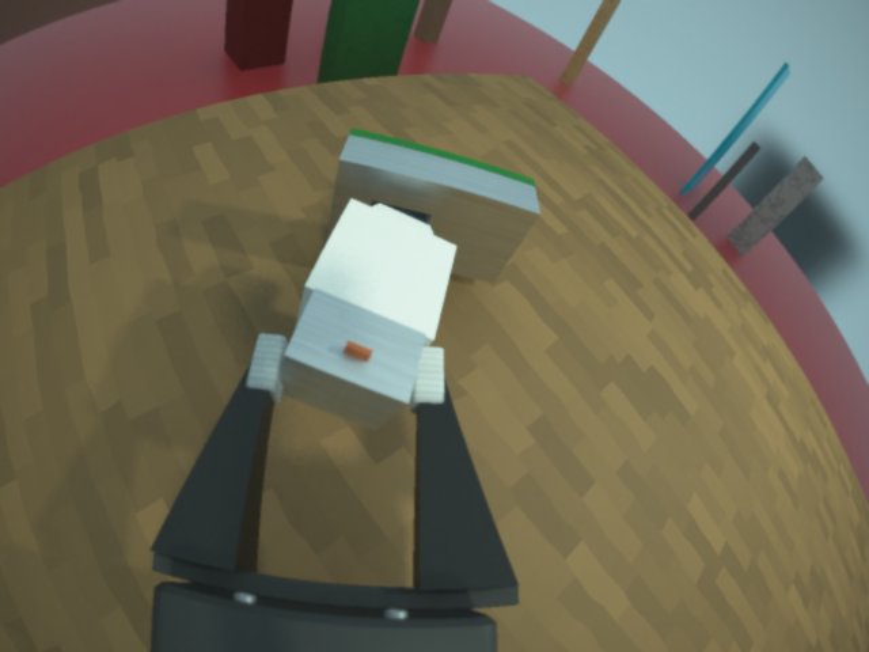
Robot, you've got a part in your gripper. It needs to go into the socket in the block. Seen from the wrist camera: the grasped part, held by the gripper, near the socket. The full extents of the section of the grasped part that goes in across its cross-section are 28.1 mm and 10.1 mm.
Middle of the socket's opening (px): (399, 215)
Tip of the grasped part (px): (401, 220)
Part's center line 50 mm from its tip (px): (366, 311)
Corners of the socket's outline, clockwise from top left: (372, 200), (431, 214), (425, 229), (368, 216)
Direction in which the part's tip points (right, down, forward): [0.20, -0.81, 0.55]
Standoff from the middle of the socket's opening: 0.0130 m
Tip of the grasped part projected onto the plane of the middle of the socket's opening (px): (404, 201)
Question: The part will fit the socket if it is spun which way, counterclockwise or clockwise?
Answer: counterclockwise
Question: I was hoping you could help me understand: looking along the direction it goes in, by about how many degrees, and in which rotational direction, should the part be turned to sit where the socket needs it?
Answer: 7° counterclockwise
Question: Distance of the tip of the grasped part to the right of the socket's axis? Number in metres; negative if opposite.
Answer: 0.0014
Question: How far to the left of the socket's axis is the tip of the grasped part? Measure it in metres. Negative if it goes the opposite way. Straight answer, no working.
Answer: -0.0014
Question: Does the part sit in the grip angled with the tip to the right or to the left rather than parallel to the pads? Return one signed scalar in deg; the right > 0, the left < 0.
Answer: 12
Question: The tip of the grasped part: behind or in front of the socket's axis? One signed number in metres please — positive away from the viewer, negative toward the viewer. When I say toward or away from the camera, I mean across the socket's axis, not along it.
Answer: -0.0088
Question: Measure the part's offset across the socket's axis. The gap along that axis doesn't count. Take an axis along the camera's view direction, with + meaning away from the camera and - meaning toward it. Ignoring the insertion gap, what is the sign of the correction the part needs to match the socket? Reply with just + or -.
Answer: +
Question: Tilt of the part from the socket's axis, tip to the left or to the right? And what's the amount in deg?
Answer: Right, 9°
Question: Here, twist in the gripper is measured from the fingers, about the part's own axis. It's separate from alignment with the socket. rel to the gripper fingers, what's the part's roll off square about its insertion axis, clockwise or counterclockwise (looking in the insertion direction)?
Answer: clockwise
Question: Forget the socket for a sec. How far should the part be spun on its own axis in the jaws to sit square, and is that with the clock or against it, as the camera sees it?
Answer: 16 degrees against the clock
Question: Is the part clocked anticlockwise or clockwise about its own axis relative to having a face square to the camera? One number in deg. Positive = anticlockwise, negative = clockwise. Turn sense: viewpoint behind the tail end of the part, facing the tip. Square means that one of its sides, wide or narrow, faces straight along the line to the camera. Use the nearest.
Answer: -4
